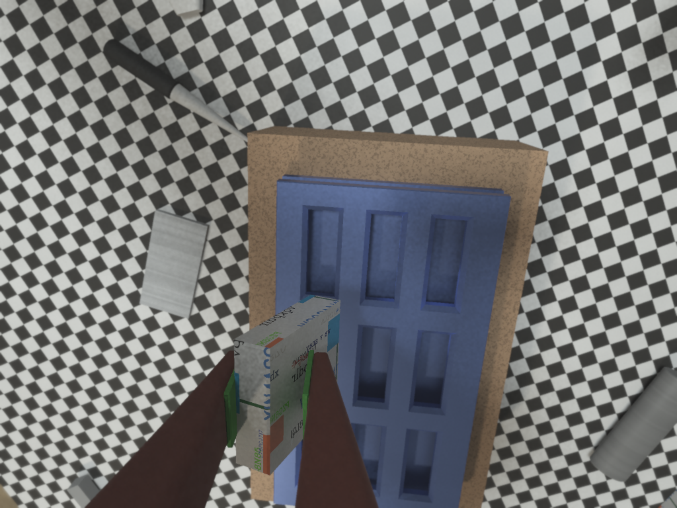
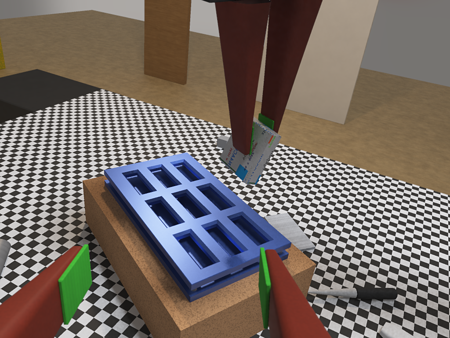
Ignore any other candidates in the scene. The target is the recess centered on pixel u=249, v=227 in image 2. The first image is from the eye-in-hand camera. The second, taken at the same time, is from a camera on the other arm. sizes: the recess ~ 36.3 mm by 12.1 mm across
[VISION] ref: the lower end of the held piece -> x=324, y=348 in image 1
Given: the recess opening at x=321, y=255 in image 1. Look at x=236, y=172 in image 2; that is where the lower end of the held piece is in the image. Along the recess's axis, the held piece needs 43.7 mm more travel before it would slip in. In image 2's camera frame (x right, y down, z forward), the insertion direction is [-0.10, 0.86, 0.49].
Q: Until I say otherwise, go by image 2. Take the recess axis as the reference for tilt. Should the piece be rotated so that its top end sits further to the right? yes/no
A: no
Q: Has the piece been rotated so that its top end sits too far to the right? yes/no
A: yes
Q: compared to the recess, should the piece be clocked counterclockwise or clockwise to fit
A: clockwise
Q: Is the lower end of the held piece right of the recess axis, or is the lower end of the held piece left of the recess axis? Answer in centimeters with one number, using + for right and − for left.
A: -1.63
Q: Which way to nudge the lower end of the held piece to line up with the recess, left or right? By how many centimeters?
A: Right, 1.63 cm
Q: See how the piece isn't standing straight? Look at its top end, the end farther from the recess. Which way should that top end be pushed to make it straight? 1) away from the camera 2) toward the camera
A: 2
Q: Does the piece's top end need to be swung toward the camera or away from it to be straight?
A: The top end needs to be swung toward the camera.
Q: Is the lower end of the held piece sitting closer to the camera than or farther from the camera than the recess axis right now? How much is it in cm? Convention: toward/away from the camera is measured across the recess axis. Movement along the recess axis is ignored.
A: Farther, 0.71 cm
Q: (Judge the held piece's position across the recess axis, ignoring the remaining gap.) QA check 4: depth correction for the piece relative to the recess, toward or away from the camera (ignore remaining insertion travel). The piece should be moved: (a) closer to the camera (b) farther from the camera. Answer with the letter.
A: a
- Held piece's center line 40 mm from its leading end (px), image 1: x=252, y=408
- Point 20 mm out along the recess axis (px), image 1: x=314, y=273
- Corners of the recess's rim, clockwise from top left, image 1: x=307, y=210, x=338, y=212, x=333, y=298, x=304, y=296
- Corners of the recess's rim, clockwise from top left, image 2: x=230, y=217, x=241, y=213, x=270, y=238, x=258, y=243
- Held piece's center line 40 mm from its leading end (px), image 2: x=260, y=125
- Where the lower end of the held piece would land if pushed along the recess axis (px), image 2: x=230, y=219
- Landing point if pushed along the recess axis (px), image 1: x=337, y=294
